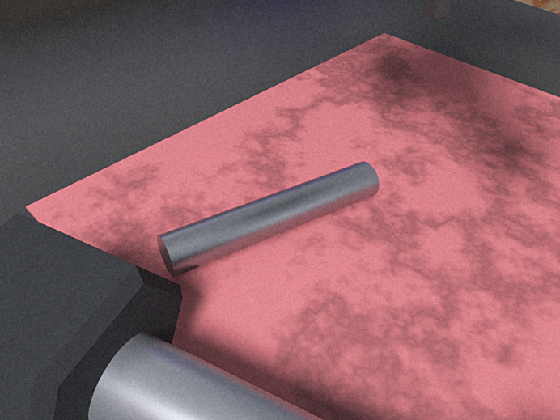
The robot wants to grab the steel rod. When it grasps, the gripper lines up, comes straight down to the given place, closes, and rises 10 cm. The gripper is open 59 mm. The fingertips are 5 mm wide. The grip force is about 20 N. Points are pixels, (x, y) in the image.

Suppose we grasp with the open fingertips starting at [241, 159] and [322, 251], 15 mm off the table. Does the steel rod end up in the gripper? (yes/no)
no
